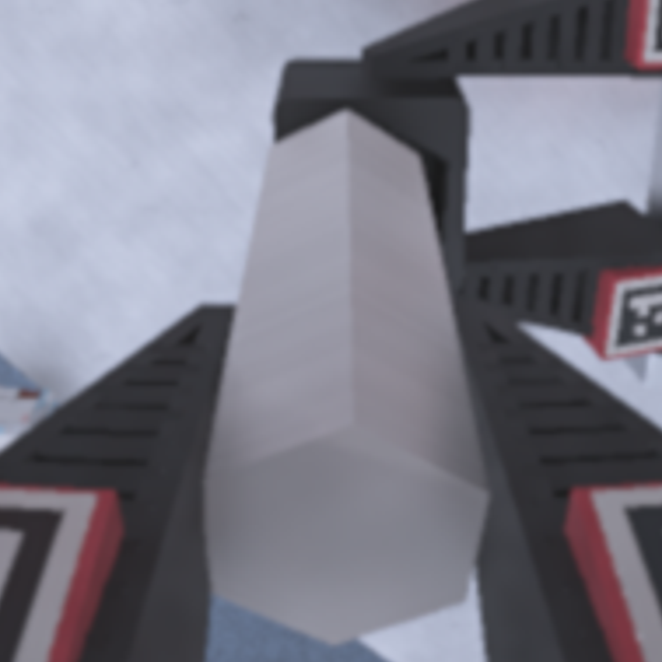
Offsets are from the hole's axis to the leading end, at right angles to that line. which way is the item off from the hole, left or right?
left
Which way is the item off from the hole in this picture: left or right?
left
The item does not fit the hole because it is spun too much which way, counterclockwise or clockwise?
clockwise
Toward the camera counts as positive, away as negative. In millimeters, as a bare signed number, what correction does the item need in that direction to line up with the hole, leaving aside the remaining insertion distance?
-4.1
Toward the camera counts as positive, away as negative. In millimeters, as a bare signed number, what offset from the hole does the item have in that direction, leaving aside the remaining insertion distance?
4.1
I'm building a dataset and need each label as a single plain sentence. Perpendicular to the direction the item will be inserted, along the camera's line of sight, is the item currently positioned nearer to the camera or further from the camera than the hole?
It is positioned nearer to the camera.
